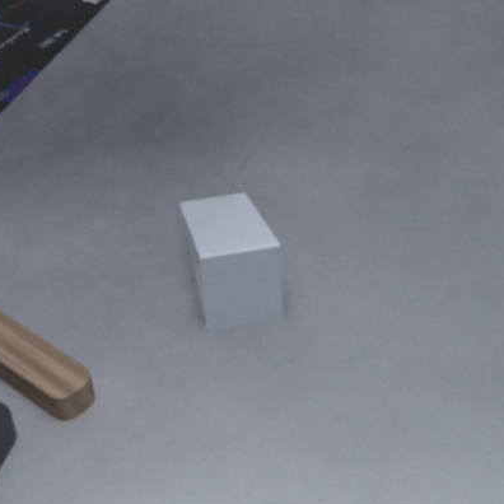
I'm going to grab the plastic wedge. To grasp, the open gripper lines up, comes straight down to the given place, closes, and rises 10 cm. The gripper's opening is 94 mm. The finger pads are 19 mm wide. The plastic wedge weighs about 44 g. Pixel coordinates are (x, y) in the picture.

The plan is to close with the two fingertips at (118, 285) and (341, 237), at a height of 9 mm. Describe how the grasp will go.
It's held firmly, and lifts cleanly.
